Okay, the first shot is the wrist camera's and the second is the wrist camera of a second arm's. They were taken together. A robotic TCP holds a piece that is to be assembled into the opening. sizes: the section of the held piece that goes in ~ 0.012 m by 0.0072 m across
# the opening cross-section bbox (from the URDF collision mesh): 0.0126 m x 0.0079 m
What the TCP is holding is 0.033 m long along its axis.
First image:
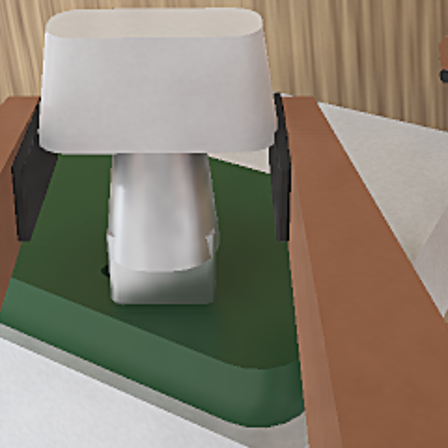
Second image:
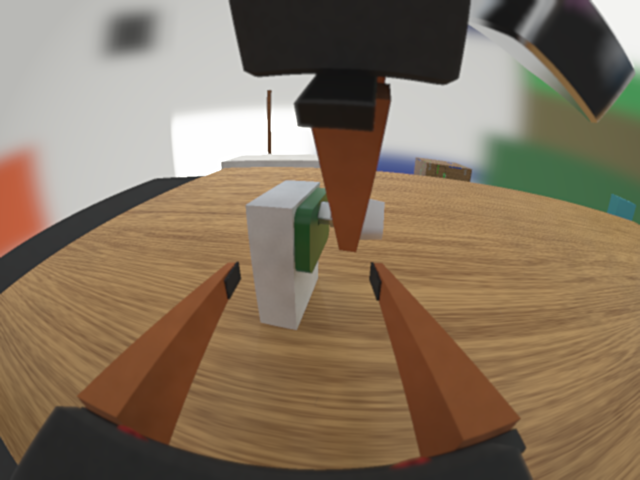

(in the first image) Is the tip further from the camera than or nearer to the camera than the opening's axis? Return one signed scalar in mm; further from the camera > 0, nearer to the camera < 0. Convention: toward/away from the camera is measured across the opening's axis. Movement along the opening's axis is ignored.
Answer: -3.5
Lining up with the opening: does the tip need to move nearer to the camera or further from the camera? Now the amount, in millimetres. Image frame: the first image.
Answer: Further, 3.5 mm
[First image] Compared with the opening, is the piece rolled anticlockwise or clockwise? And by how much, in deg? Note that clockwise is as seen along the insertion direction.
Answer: Anticlockwise, 29°
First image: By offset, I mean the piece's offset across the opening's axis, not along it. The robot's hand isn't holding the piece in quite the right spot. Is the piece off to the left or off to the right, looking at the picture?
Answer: It's off to the right.
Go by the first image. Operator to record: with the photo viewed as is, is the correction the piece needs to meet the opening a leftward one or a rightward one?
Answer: Leftward
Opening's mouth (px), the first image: [158, 270]
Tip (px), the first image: [165, 284]
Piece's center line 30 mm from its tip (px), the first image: [155, 50]
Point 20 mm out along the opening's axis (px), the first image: [152, 124]
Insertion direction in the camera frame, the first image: [0.01, 0.93, 0.37]
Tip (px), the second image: [320, 214]
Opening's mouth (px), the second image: [320, 216]
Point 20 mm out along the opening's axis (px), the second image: [356, 220]
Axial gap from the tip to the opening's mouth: 0.6 mm
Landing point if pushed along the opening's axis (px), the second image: [319, 213]
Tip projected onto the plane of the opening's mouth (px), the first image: [165, 288]
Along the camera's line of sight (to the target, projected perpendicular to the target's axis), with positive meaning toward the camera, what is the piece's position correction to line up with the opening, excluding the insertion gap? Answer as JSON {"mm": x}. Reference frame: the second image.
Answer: {"mm": -3.2}
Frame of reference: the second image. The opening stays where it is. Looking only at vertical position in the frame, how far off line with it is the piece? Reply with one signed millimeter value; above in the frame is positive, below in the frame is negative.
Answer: +1.4 mm
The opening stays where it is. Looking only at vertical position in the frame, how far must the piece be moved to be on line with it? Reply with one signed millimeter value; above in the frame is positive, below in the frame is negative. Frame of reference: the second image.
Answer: -1.4 mm
